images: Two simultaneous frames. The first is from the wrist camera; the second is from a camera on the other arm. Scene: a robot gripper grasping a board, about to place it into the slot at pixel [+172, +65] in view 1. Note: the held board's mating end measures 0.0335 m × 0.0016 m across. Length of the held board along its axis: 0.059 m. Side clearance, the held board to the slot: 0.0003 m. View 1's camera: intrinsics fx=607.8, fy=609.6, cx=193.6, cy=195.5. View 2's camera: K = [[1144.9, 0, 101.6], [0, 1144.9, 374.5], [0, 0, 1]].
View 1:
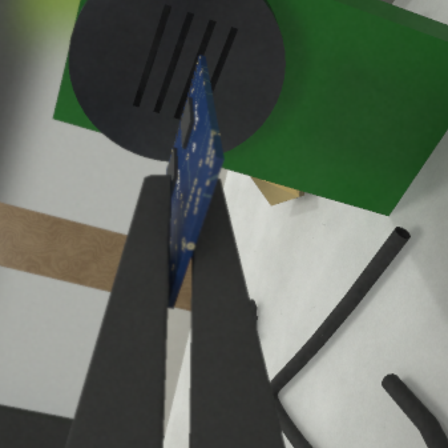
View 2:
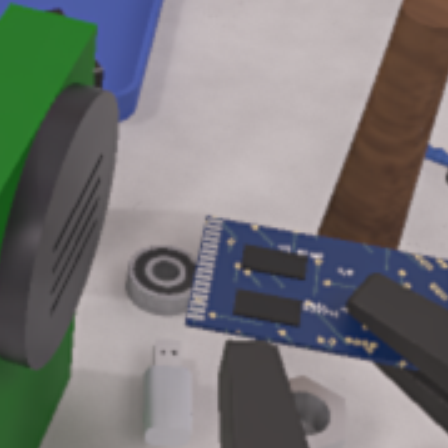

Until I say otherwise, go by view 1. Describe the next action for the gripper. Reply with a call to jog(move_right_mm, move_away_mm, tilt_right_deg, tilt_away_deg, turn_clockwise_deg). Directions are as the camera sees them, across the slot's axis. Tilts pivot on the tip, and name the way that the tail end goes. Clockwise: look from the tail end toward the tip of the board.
jog(-4.0, -1.0, -2, 7, 3)
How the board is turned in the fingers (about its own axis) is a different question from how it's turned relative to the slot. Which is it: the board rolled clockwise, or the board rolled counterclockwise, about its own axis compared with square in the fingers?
Clockwise
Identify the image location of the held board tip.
x=184, y=115
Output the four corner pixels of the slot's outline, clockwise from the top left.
x=187, y=11, x=194, y=14, x=159, y=113, x=153, y=111
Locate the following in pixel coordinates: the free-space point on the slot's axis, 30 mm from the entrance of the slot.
x=169, y=113
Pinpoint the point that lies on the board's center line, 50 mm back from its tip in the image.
x=191, y=214
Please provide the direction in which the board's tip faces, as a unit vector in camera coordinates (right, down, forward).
[-0.04, -0.50, 0.87]
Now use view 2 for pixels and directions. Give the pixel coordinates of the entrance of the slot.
x=77, y=223
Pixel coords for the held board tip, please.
x=195, y=268
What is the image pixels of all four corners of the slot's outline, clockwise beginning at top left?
x=100, y=174, x=99, y=181, x=52, y=275, x=52, y=268
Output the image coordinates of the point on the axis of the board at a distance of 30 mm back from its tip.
x=325, y=292
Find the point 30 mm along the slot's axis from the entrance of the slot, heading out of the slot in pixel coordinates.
x=202, y=257
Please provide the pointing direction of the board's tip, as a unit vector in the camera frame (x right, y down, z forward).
[-0.98, -0.19, 0.07]
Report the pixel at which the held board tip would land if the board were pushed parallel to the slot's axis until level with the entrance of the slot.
x=76, y=235
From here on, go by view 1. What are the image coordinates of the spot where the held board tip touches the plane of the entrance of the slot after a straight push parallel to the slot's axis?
x=185, y=68
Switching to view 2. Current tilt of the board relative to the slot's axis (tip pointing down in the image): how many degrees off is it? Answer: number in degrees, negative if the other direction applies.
4.9
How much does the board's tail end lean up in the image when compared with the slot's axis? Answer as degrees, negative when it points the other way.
4.9
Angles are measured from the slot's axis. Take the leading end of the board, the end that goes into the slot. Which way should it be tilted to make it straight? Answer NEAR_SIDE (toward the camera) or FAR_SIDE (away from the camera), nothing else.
FAR_SIDE
